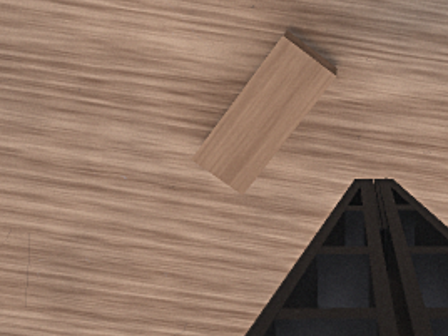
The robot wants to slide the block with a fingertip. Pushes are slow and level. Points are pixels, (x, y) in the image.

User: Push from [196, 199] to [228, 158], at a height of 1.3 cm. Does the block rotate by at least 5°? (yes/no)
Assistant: no
